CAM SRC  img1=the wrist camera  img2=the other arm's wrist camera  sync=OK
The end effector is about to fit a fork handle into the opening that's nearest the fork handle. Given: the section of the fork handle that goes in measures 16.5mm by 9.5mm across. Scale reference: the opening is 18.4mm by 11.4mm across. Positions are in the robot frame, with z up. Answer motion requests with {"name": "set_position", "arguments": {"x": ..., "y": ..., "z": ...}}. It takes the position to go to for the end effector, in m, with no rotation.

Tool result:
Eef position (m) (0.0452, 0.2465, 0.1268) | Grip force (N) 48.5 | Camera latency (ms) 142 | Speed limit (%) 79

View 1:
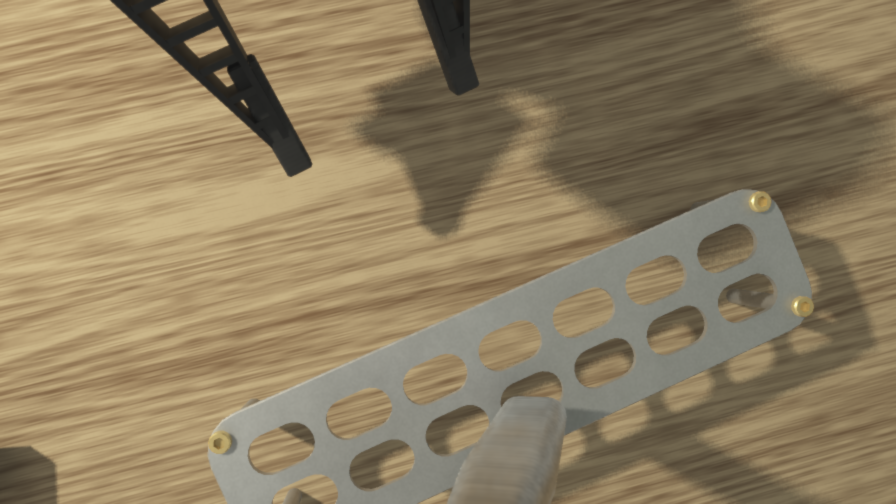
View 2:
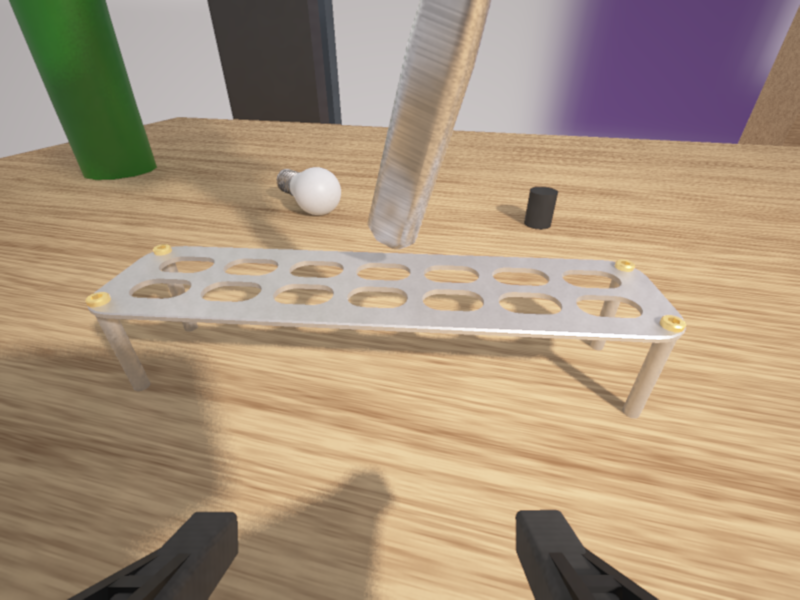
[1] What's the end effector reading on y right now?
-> 0.2465

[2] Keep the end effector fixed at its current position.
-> {"name": "set_position", "arguments": {"x": 0.0452, "y": 0.2465, "z": 0.1268}}

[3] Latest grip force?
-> 48.5 N
